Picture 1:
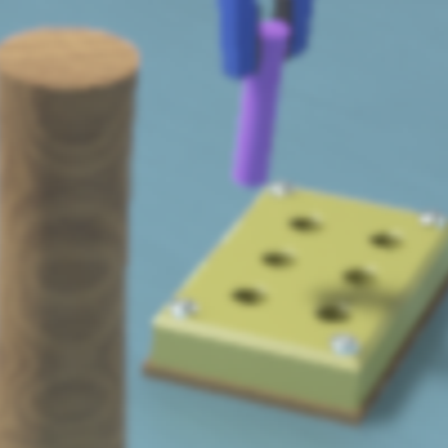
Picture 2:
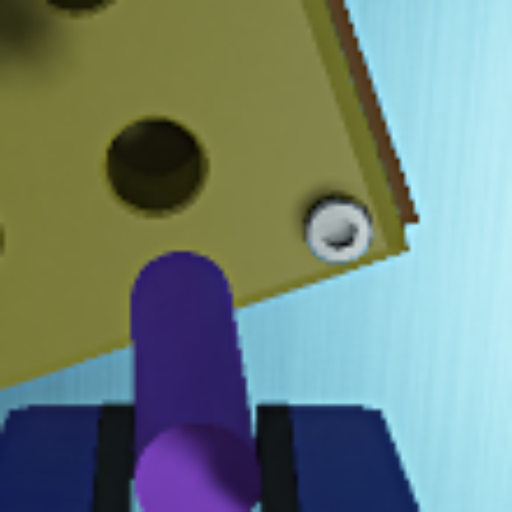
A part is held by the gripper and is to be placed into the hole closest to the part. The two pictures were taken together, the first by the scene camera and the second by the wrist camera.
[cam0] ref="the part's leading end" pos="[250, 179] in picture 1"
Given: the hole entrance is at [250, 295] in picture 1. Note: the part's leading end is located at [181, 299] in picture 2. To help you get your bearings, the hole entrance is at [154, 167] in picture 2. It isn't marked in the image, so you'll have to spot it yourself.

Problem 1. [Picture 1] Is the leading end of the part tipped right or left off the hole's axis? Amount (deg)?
3.0° left
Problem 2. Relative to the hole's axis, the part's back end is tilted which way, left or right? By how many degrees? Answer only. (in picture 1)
3.0° right
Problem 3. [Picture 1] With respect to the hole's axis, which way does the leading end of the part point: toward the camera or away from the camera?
Away
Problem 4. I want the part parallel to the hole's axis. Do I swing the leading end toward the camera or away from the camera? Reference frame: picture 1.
Toward
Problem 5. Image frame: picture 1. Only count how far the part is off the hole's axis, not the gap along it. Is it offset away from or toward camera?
Toward
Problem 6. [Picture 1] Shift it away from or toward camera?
Away
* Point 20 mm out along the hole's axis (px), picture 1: [255, 219]
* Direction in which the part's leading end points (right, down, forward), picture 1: [-0.03, 0.83, 0.56]
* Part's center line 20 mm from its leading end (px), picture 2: [189, 384]
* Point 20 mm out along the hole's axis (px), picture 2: [153, 245]
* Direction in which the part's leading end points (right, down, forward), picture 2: [-0.03, -0.34, 0.94]
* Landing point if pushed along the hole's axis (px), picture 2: [179, 170]
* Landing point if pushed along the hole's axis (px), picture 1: [243, 298]
